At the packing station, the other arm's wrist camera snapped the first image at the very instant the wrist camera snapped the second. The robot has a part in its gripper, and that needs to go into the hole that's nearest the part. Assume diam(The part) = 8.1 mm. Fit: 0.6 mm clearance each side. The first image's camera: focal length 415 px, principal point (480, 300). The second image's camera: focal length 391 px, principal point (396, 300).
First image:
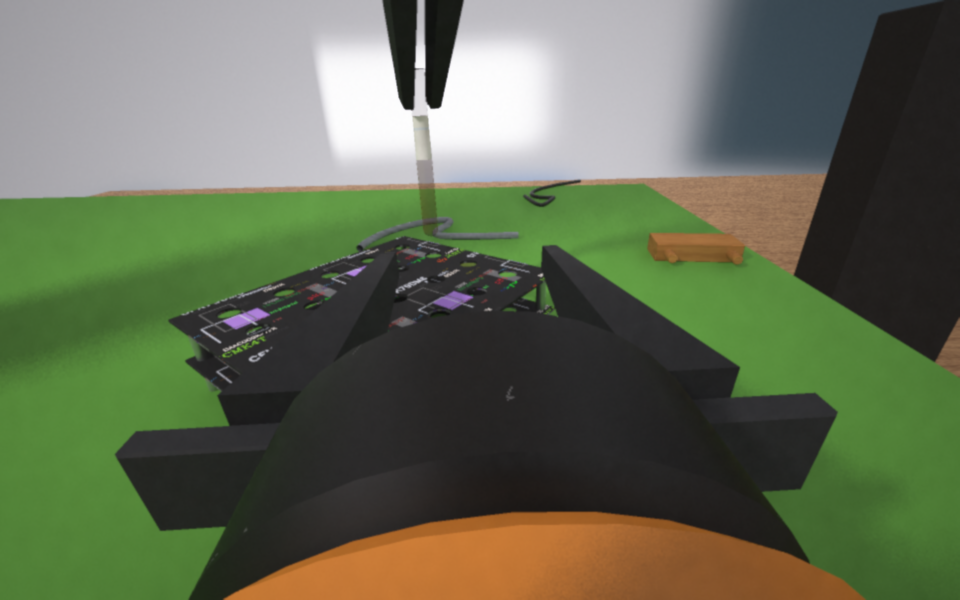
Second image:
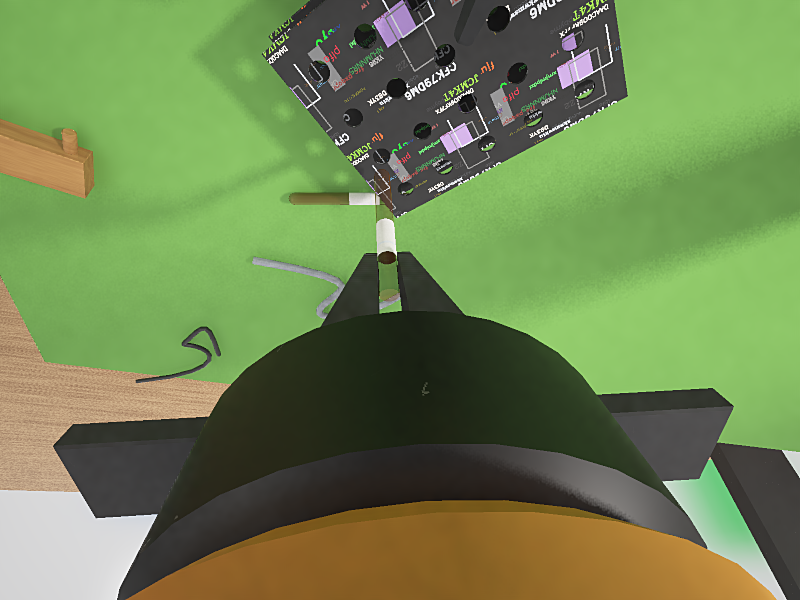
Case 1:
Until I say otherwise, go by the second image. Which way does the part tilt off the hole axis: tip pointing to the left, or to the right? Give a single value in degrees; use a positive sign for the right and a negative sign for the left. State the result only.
0
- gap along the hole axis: 9.8 mm
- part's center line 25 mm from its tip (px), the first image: (426, 189)
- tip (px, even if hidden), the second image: (381, 172)
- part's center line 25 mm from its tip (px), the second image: (383, 203)
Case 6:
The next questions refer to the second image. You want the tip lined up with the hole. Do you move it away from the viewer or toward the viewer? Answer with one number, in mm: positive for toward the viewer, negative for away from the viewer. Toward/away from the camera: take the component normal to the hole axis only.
+3.1
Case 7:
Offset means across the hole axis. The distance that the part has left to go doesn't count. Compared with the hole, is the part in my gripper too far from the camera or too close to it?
It's too far from the camera.
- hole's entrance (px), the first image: (433, 254)
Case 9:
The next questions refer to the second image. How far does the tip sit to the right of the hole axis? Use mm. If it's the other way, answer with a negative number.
-0.5
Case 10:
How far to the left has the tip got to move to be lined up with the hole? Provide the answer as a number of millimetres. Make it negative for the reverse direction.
-0.5
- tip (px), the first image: (431, 235)
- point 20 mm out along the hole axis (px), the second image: (383, 179)
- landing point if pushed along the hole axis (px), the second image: (381, 161)
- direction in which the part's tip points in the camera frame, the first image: [0.04, 0.90, 0.43]
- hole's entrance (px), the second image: (381, 156)
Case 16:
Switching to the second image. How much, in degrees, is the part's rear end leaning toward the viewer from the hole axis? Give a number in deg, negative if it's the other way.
-1
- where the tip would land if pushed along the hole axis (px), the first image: (432, 252)
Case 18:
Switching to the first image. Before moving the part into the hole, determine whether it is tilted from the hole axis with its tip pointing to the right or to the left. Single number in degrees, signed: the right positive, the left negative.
0
